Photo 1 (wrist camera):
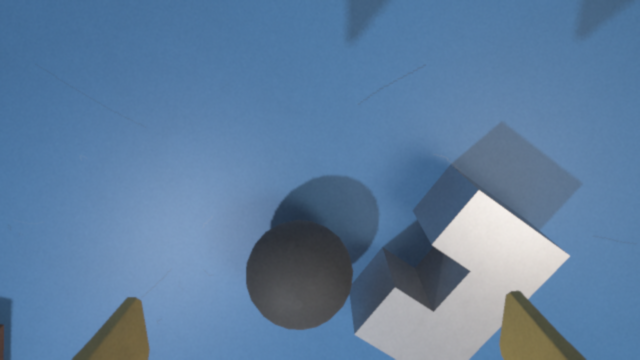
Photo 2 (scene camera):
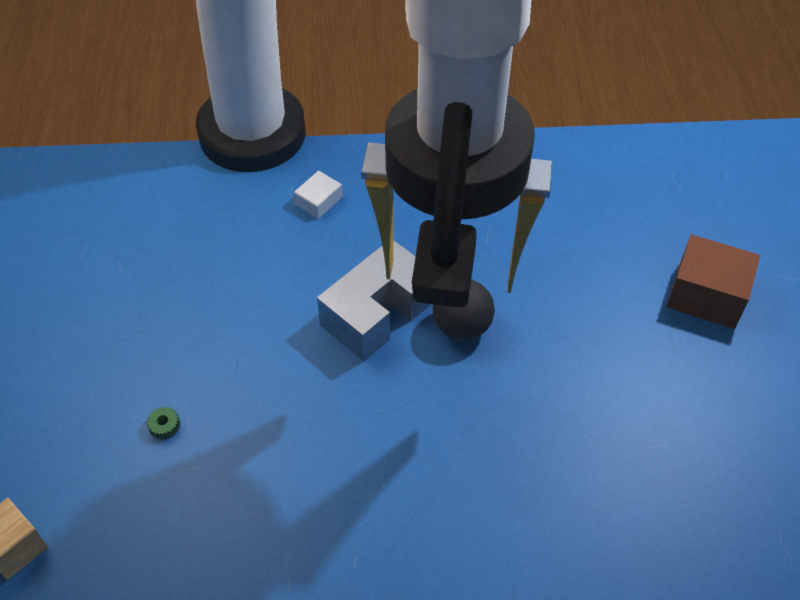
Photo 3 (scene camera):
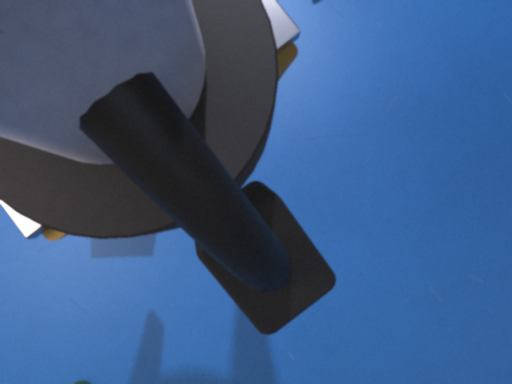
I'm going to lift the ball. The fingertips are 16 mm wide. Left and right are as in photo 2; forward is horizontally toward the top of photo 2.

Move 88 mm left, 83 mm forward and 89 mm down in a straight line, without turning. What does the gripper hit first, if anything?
The U-shaped solid steel block
